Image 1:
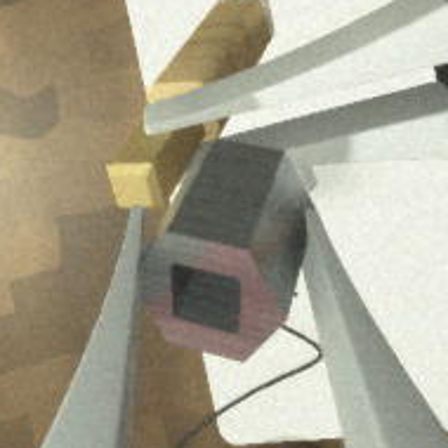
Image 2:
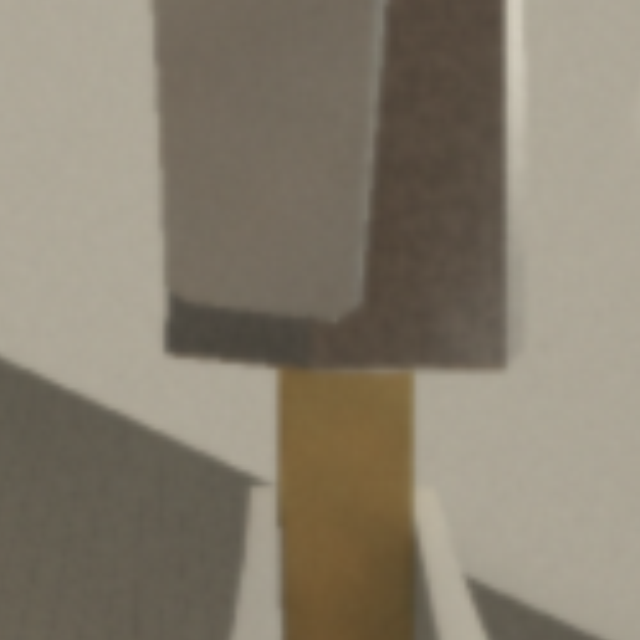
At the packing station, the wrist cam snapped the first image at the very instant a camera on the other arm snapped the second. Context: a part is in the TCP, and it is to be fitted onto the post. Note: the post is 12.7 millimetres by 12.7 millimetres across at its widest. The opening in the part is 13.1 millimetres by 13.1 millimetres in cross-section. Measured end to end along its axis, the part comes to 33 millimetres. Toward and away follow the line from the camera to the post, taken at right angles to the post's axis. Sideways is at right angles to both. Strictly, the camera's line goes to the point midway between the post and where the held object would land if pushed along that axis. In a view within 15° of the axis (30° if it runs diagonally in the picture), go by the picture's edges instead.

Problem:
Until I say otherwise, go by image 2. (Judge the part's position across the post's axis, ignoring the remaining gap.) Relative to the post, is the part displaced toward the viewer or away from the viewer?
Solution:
Toward the viewer

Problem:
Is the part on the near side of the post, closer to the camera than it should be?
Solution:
Yes

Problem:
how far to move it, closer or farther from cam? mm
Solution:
farther, 28.7 mm
